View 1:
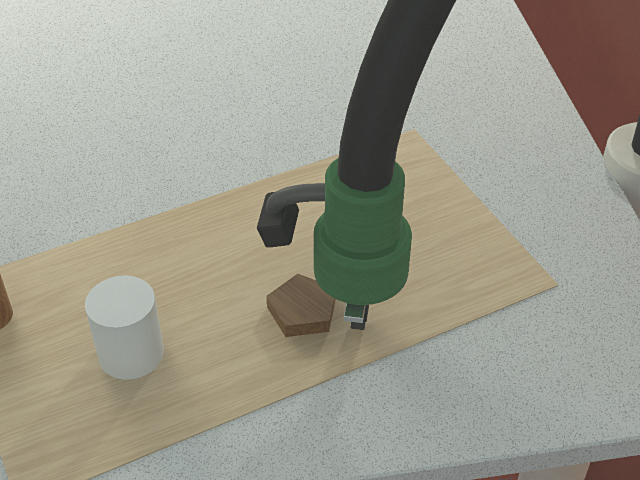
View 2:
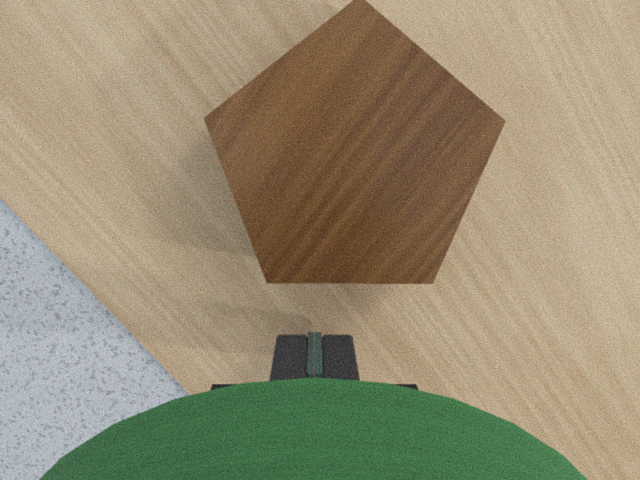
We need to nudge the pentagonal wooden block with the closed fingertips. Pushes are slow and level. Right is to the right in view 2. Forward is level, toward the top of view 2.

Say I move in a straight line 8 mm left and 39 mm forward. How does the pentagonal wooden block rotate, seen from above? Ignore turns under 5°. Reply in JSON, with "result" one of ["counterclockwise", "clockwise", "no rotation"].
{"result": "clockwise"}

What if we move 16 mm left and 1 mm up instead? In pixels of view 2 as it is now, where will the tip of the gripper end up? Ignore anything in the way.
[254, 353]

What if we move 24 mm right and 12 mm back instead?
[399, 387]

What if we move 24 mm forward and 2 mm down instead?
[314, 265]
